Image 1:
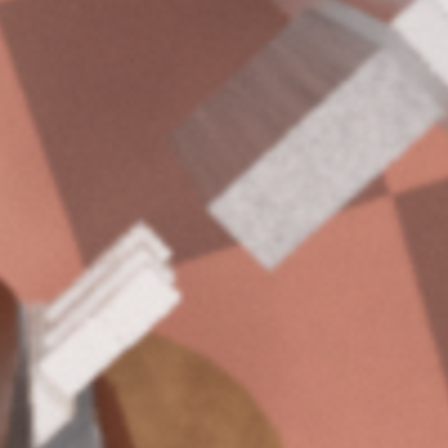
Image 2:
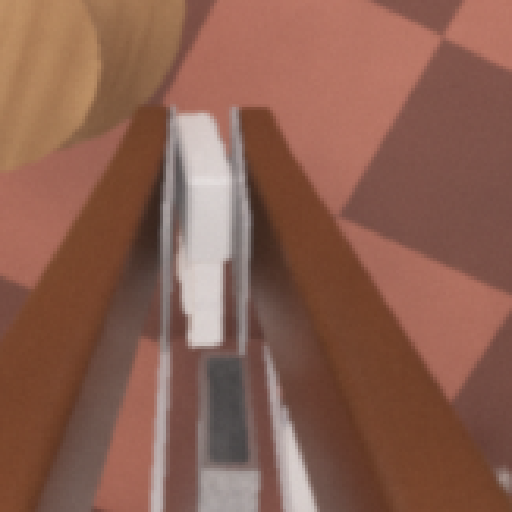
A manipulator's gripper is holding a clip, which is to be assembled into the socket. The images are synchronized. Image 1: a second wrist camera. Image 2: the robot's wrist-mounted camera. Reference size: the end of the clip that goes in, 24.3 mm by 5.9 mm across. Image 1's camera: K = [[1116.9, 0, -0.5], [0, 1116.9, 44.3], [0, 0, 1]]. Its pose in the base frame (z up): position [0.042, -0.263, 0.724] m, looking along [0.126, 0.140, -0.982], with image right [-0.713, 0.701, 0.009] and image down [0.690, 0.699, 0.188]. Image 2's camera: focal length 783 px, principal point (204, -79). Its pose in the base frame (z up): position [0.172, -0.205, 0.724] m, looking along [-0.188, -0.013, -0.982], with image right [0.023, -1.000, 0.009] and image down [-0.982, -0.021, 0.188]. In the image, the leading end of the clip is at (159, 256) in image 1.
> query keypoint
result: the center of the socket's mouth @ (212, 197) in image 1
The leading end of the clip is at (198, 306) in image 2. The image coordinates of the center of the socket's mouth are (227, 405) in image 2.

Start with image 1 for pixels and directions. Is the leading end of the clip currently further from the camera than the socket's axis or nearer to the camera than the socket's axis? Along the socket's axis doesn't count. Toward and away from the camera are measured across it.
further
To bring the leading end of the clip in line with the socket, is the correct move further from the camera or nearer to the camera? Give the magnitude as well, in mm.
nearer, 13.4 mm
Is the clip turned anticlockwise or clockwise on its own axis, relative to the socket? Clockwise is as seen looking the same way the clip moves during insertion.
anticlockwise
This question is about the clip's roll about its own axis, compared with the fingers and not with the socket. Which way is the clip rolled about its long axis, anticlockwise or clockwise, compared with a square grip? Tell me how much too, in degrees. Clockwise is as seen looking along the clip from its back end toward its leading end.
anticlockwise, 8 degrees
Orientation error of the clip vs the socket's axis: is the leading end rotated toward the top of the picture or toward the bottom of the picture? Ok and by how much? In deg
0 degrees
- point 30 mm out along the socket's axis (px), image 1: (35, 359)
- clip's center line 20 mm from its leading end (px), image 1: (51, 354)
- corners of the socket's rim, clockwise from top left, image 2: (207, 355), (241, 356), (249, 463), (209, 462)
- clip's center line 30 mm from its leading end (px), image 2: (201, 170)
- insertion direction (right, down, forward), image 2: [-0.02, 0.98, 0.19]
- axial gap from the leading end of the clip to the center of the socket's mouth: 11.8 mm
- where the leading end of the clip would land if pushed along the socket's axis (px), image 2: (196, 357)
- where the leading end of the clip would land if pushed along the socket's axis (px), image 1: (224, 197)
